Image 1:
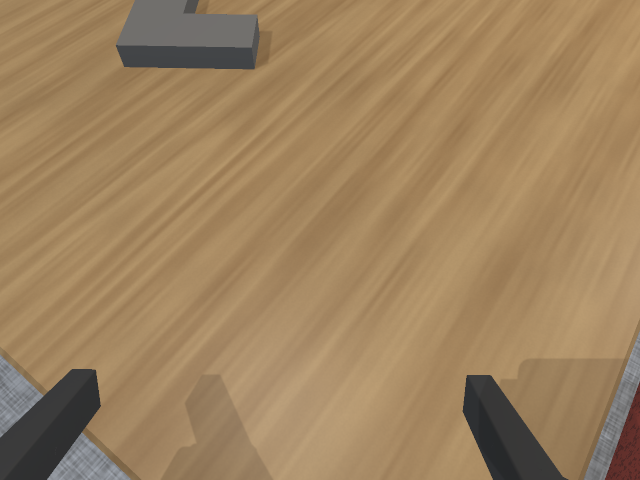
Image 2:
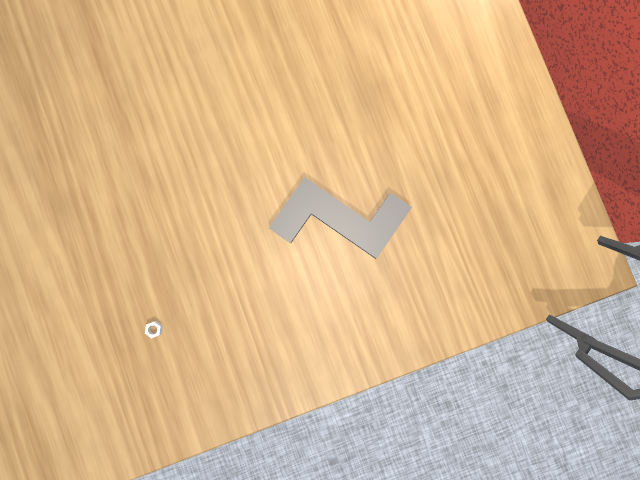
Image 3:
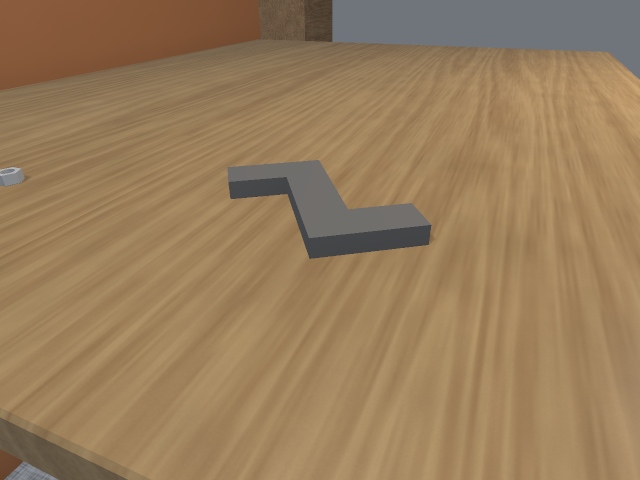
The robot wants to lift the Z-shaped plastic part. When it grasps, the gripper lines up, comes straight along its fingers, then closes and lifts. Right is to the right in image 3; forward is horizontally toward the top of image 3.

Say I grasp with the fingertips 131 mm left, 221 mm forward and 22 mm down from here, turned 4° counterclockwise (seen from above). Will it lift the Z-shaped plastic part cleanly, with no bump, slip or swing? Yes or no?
No
